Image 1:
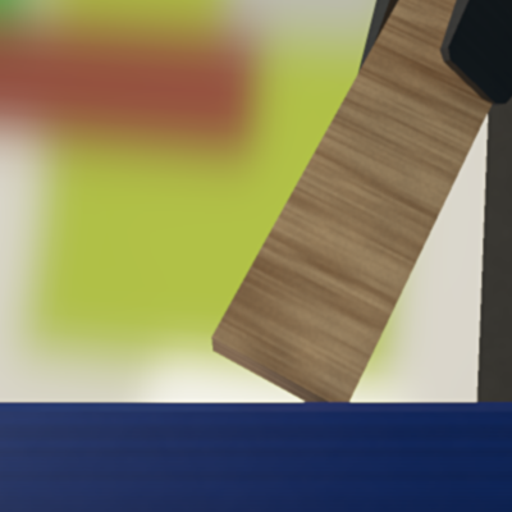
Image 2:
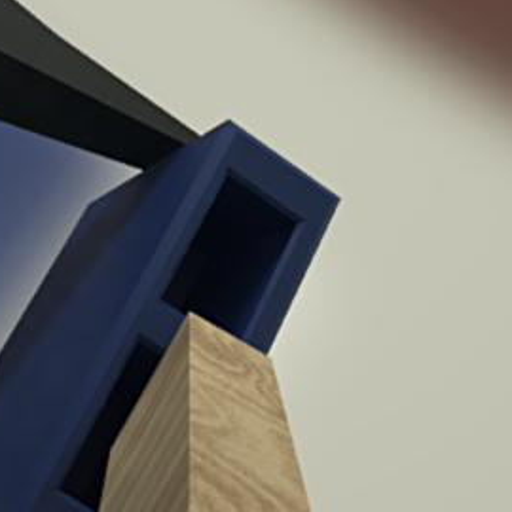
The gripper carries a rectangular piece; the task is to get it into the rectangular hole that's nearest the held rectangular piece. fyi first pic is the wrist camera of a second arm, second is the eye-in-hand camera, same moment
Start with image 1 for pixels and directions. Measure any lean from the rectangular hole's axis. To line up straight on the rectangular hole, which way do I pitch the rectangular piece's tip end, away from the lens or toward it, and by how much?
Toward the lens, 7.4°
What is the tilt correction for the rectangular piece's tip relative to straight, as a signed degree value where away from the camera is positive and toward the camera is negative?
-7.4°
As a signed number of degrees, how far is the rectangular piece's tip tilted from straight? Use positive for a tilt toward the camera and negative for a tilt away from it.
-7.4°
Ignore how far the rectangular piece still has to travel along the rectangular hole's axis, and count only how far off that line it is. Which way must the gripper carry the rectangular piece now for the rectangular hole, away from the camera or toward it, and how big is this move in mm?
Toward the camera, 1.7 mm.
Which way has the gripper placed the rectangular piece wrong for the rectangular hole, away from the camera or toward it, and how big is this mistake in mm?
Away from the camera, 1.7 mm.
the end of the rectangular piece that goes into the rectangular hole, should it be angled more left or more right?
right
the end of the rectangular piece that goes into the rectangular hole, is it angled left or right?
left
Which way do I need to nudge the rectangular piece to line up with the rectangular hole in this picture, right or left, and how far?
Right, 7.8 mm
